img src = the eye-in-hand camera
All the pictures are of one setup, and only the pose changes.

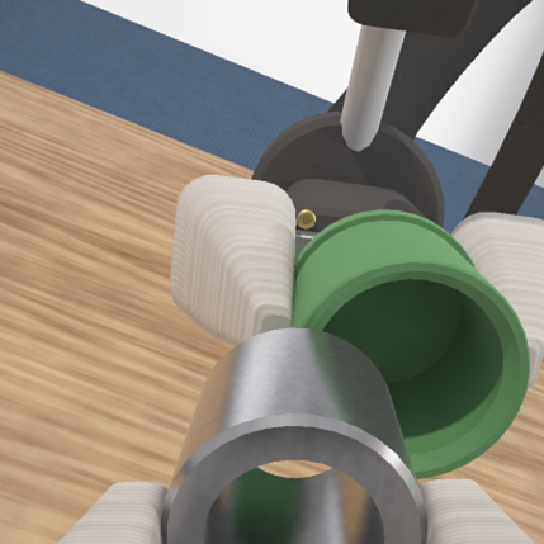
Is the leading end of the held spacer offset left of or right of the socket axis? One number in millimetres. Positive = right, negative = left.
-20
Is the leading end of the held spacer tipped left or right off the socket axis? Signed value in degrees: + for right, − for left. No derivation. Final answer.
0
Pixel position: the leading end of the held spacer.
[295, 420]
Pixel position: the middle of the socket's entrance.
[409, 376]

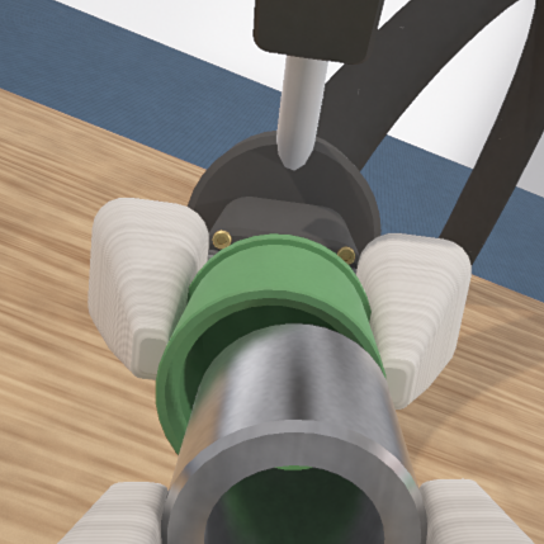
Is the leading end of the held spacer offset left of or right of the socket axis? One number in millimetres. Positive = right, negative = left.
4
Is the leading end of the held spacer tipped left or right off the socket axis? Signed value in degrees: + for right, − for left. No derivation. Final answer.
0
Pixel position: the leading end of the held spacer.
[293, 414]
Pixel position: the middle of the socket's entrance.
[271, 398]

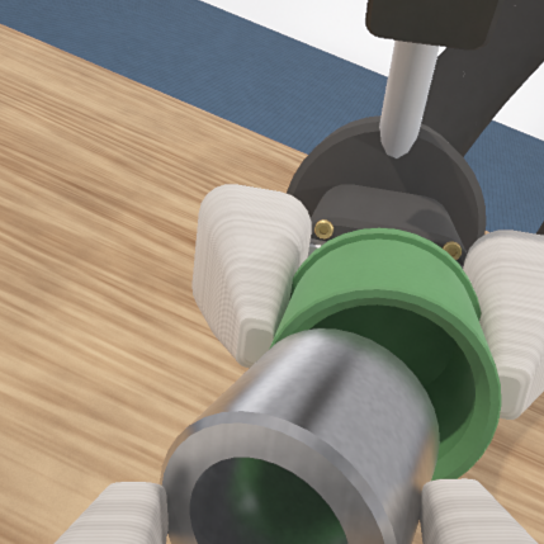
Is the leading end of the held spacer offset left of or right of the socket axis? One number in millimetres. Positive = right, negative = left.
-6
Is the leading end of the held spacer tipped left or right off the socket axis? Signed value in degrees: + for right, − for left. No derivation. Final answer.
15
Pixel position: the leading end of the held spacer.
[338, 422]
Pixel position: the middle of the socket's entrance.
[377, 399]

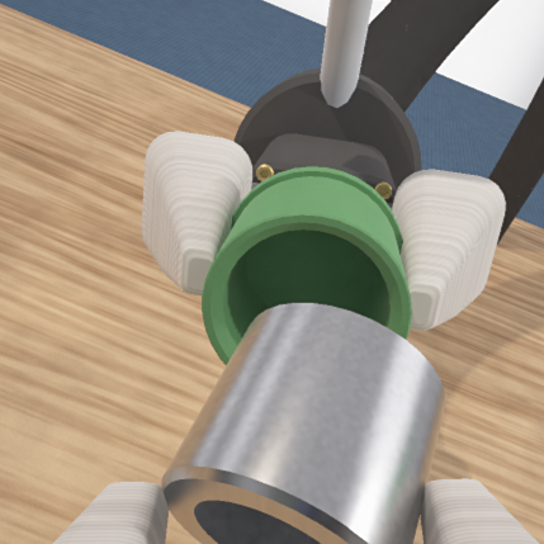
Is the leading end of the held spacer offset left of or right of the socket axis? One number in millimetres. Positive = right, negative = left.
7
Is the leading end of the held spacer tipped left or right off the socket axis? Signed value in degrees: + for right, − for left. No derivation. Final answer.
17
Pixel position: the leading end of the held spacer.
[340, 376]
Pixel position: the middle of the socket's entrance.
[305, 314]

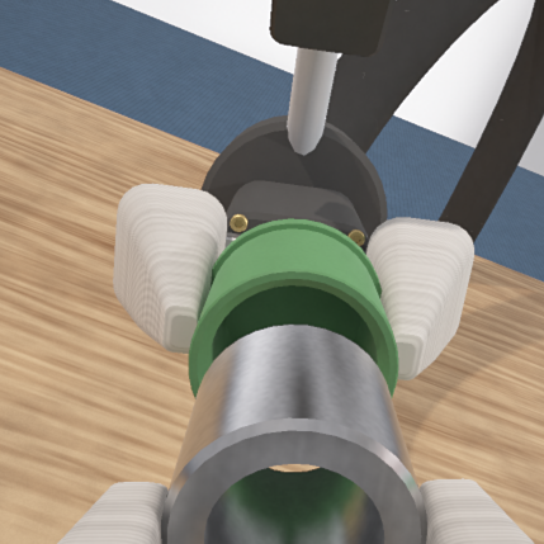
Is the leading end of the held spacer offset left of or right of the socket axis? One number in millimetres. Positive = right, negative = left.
0
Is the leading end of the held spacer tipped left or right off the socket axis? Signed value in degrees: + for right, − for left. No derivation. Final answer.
0
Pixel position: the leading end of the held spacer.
[293, 415]
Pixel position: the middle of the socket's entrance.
[293, 369]

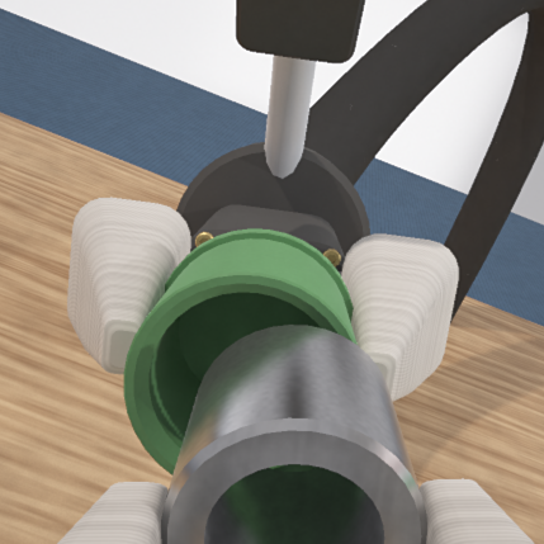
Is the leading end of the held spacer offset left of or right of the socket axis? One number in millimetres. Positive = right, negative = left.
8
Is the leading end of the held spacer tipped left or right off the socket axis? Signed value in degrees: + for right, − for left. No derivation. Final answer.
0
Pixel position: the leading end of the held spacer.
[293, 415]
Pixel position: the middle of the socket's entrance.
[244, 390]

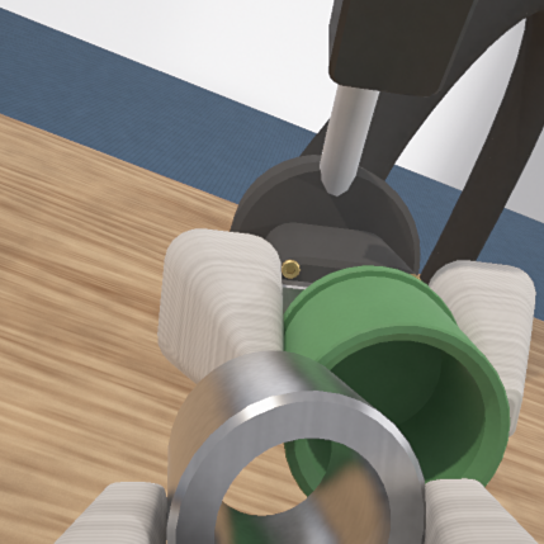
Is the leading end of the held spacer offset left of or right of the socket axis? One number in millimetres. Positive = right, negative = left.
-22
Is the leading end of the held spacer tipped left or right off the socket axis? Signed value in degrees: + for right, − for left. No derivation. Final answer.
-11
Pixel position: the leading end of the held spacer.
[268, 449]
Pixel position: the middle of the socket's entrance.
[398, 432]

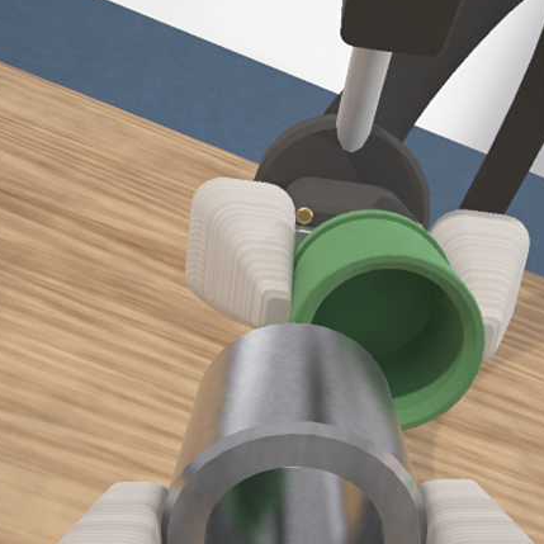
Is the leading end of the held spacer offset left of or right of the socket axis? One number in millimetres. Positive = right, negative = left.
-19
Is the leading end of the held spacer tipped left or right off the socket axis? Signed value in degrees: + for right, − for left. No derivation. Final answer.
0
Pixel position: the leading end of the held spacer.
[293, 412]
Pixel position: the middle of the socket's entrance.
[387, 347]
